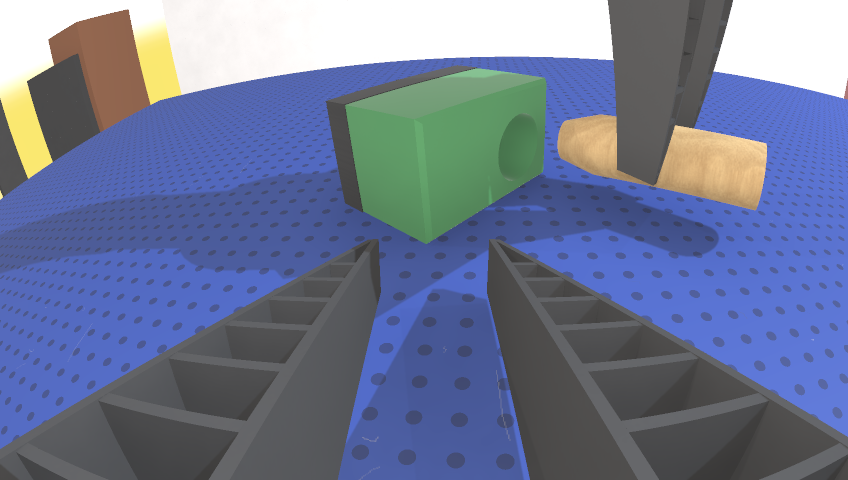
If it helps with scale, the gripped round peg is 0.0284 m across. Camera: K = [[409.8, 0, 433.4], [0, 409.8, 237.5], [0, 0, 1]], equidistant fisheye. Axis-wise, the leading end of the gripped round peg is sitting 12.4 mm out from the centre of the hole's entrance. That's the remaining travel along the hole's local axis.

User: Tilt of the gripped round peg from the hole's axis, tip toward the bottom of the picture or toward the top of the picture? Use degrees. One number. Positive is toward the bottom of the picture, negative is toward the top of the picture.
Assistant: 6.6
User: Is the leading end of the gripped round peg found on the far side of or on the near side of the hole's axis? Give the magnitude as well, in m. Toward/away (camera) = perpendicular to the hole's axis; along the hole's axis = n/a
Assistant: Far side, 0.019 m
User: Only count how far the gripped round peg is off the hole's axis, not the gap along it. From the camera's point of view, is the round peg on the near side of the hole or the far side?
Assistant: The far side.
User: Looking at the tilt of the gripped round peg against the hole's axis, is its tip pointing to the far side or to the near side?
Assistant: Near side
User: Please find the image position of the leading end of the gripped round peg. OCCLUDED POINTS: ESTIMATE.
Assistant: (565, 139)
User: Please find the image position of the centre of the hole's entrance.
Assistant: (519, 147)
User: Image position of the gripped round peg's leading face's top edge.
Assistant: (567, 120)
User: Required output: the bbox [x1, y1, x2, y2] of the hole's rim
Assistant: [498, 113, 537, 180]
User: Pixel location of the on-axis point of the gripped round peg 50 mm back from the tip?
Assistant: (667, 156)
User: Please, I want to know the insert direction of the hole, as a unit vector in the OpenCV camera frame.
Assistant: [-0.70, -0.35, 0.62]
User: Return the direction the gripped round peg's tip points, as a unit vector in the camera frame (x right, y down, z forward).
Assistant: [-0.77, -0.23, 0.60]
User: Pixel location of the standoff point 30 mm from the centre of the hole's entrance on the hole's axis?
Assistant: (577, 164)
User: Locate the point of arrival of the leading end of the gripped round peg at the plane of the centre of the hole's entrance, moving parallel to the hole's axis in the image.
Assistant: (543, 134)
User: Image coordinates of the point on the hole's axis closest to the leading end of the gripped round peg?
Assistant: (542, 153)
